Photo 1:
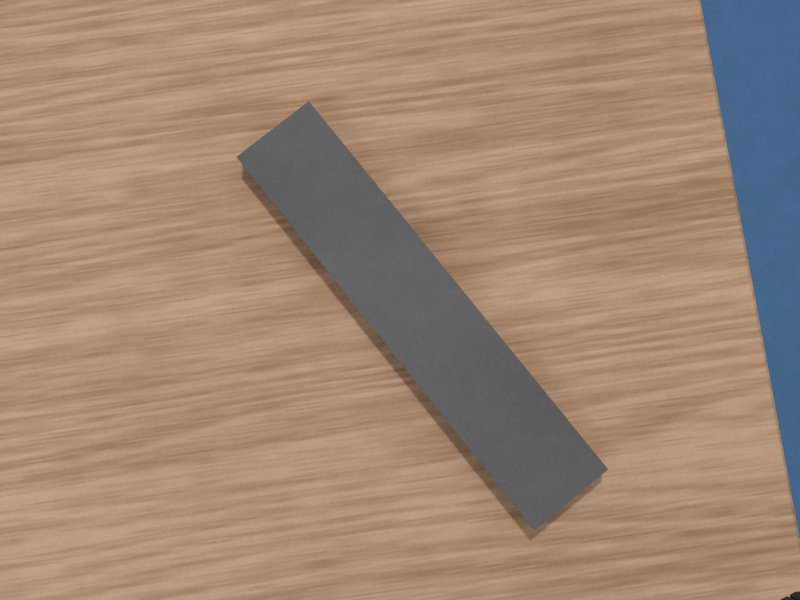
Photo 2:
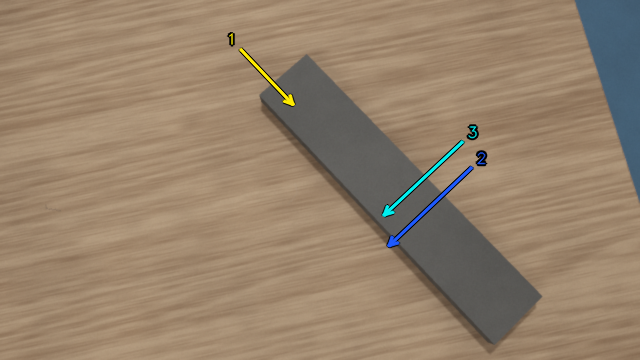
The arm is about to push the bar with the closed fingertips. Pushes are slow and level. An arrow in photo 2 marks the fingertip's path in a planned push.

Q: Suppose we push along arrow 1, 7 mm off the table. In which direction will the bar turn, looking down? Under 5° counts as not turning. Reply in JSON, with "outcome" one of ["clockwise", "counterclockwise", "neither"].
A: {"outcome": "neither"}
